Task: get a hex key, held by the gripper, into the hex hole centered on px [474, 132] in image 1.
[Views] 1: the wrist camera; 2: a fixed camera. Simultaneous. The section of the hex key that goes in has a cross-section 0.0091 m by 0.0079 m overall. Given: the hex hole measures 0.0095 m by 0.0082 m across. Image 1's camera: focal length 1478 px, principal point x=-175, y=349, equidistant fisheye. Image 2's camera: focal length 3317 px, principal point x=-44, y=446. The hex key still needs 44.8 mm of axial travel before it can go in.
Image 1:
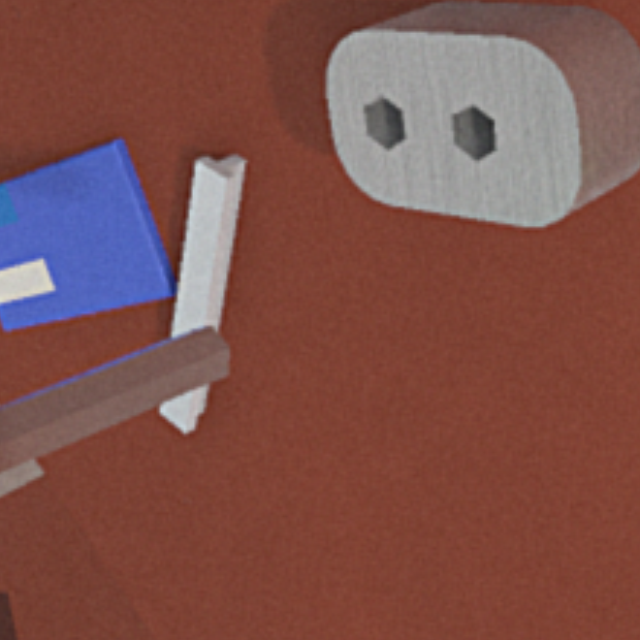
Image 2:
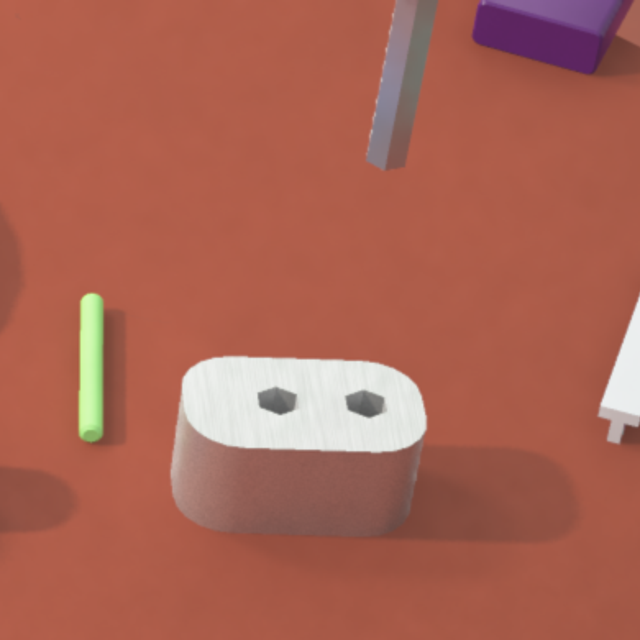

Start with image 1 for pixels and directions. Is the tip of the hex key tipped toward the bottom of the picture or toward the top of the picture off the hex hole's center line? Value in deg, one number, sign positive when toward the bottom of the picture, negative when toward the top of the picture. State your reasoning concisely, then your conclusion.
Tip at x=213, y=350
30 mm back along its center line: x=58, y=415
If it were straight, that would be at x=60, y=428
The difference has a component of 12.6 px toward the top of the picture
At about 7.22 px/mm, that's 12.6 / 7.22 = 1.7 mm
Its rear end leans asin(1.7 / 30) = 3° that way, so its tip points toward the bottom of the picture
Final answer: 3

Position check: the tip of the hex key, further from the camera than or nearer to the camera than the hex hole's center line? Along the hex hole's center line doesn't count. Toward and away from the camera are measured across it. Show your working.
Image 1: tip at x=213, y=350, hex hole at x=474, y=132
Image 2: tip at x=385, y=159, hex hole at x=278, y=400
Let g be the gap along the axis, d the offset away from image 1's camera, and s the offset downward in image 1
s ≈ 12.0 mm
In image 1 it looks 48.8 mm out along the axis: 0.63 g + 0.77 d - 0.03 s = 48.8
In image 2 it looks 13.8 mm across the axis (right is positive): 0.79 d - 0.62 s = 13.8
Solving: g = 45.2 mm, d = 26.9 mm
Final answer: further

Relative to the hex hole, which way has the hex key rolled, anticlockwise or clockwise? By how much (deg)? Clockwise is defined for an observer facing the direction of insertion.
11° clockwise

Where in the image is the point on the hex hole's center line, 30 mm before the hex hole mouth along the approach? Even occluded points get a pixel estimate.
x=354, y=188

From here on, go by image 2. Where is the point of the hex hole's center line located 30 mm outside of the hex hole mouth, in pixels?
x=296, y=283

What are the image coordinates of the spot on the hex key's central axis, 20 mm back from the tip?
x=401, y=79

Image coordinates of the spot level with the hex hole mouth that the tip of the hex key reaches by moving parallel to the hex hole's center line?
x=355, y=335

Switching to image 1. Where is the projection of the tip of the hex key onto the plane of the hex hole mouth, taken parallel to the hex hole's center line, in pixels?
x=397, y=254
